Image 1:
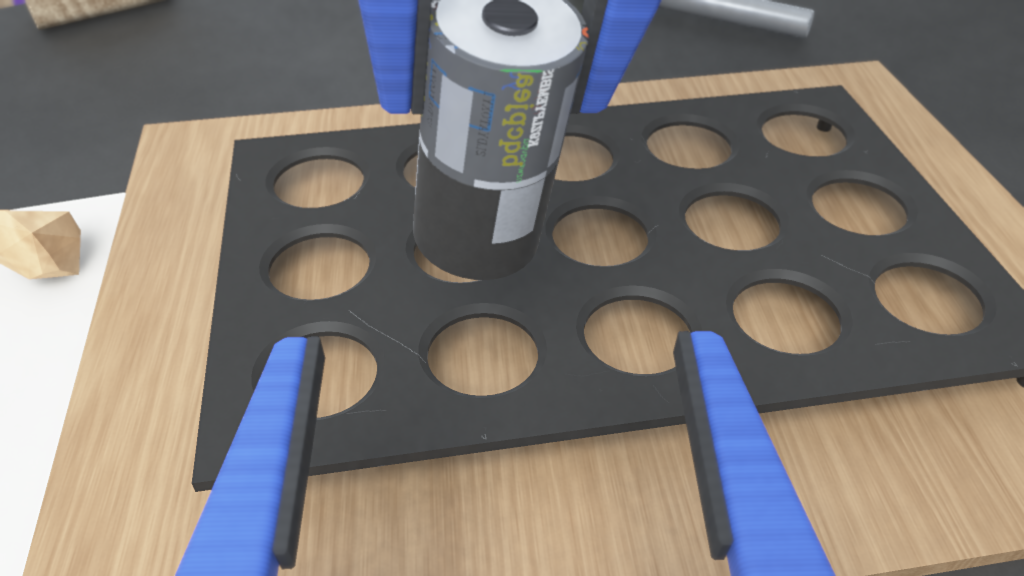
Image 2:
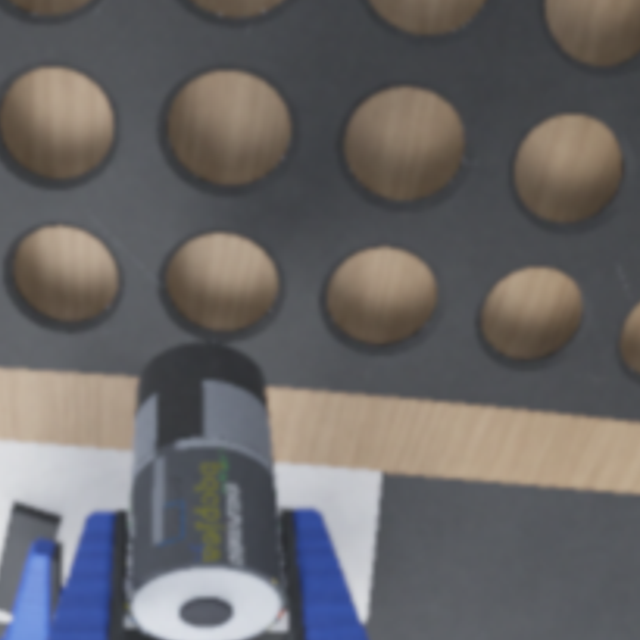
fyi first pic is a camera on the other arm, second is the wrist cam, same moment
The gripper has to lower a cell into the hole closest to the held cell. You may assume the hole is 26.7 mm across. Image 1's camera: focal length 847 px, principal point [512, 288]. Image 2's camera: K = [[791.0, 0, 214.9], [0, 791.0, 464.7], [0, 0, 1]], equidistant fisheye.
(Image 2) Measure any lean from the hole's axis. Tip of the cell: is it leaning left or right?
Left.

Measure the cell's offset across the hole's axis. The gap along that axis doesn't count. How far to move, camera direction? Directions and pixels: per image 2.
3.1 mm toward the camera.

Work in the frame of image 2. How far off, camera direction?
3.1 mm too far from the camera.

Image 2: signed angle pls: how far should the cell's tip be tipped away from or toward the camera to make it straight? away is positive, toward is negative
+8°

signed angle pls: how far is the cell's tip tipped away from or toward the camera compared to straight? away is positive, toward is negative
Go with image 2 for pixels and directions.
-8°

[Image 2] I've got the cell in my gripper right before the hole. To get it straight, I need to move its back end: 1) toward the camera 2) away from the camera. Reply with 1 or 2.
1
